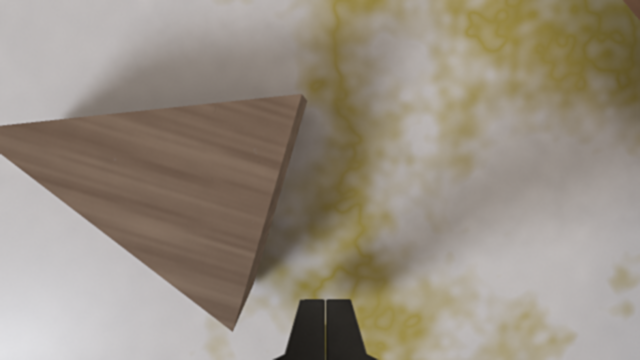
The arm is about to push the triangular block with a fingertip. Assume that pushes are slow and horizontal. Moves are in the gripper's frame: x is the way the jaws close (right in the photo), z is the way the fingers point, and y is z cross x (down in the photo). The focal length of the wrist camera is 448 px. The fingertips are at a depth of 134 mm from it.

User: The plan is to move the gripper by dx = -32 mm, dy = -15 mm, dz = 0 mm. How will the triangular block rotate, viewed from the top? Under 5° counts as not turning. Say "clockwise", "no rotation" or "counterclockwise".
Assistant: clockwise

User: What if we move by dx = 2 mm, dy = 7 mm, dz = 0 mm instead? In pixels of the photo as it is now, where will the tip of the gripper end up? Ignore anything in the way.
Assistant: (331, 337)
